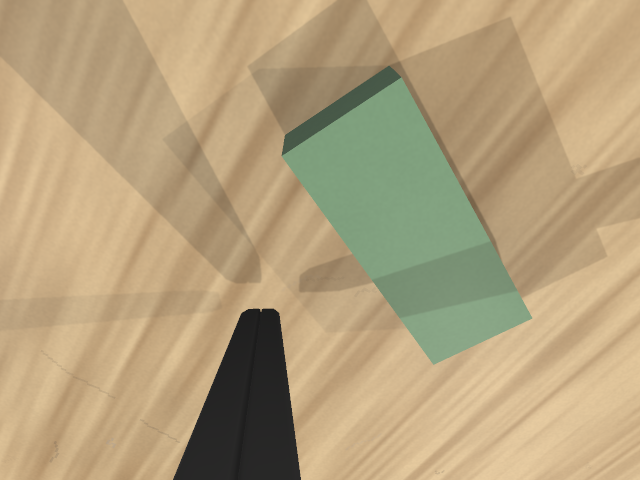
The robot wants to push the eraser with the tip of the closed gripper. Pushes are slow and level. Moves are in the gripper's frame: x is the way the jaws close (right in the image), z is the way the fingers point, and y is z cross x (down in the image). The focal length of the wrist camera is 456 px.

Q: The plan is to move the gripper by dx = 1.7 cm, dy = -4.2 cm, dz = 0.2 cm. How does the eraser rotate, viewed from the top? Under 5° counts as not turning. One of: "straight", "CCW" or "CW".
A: CW
